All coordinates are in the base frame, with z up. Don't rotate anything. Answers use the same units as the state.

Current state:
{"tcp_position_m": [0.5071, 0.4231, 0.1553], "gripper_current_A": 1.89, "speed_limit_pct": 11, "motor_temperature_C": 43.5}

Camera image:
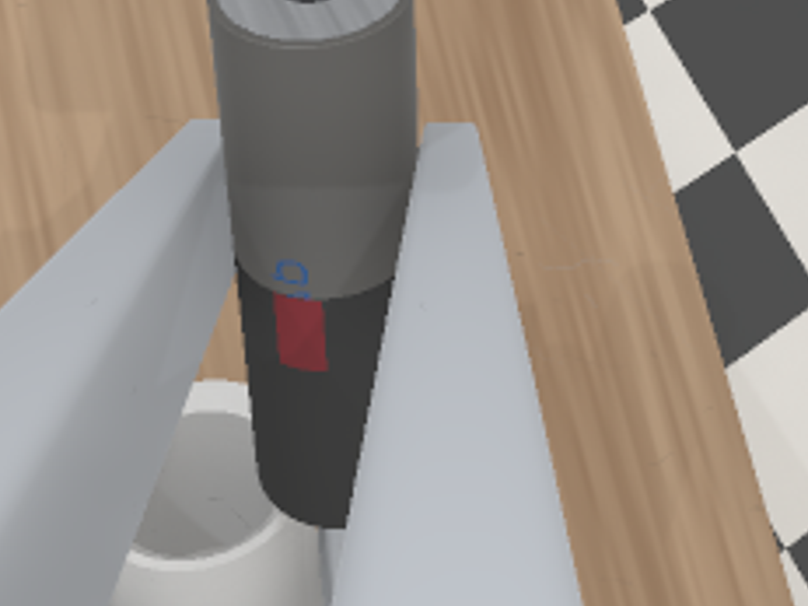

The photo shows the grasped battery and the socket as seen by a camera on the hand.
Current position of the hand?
[0.5071, 0.4231, 0.1553]
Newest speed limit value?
11%
